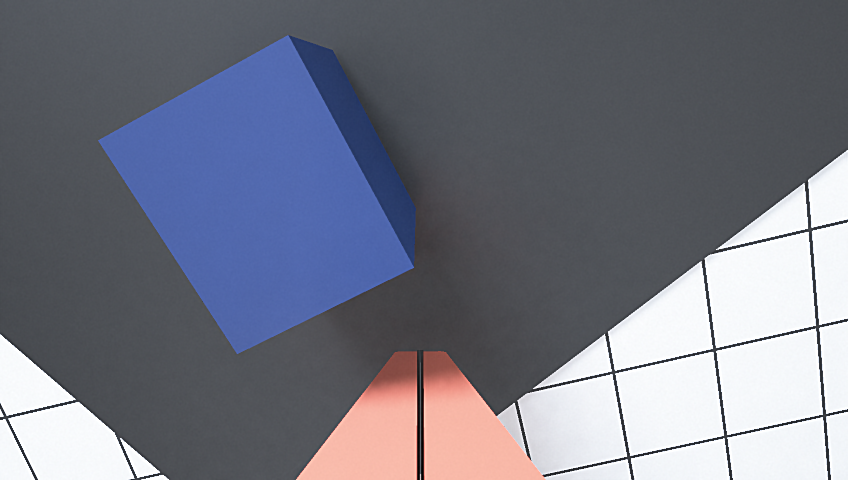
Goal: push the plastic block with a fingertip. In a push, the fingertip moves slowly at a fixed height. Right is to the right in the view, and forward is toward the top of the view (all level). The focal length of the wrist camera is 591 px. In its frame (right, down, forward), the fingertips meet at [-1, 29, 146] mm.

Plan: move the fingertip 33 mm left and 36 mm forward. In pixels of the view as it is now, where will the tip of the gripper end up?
[275, 216]

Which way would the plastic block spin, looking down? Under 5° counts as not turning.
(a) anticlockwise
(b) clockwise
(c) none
b
